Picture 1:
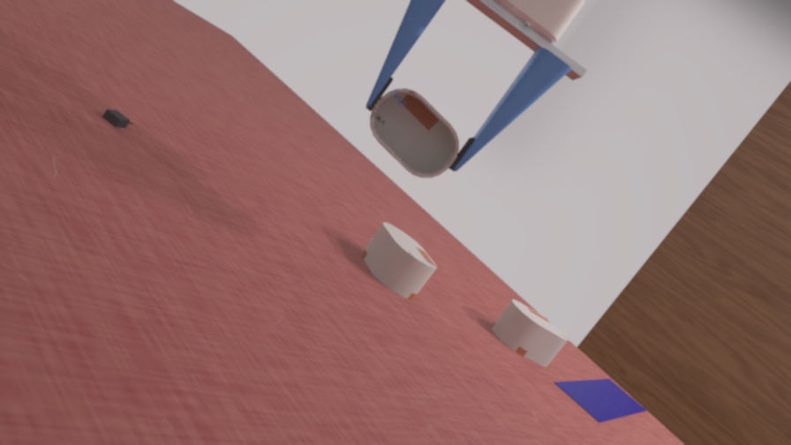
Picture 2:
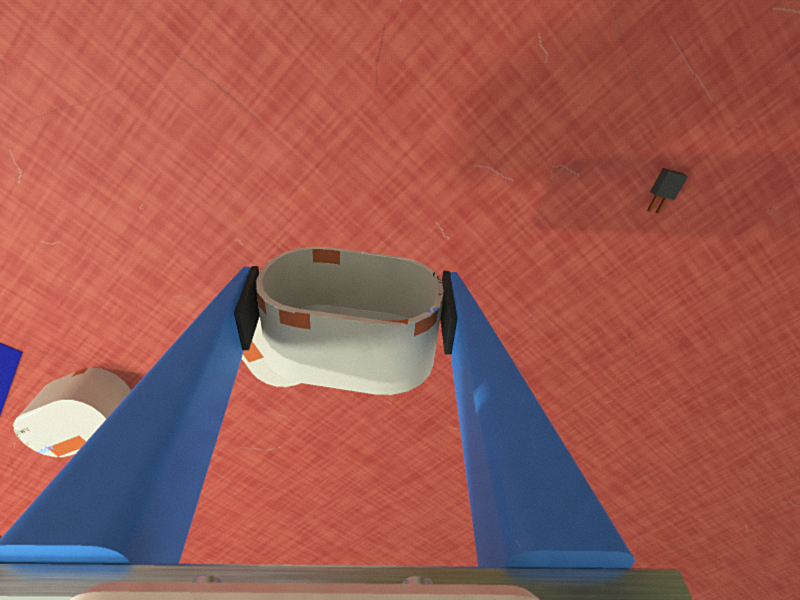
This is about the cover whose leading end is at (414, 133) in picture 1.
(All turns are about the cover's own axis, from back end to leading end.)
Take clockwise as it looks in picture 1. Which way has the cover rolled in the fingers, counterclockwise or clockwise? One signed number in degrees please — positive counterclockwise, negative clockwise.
-9
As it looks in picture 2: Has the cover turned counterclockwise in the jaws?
No
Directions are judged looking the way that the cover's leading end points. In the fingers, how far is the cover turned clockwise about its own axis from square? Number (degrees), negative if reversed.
-9
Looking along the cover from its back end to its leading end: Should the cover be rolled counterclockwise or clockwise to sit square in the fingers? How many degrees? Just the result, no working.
9° clockwise
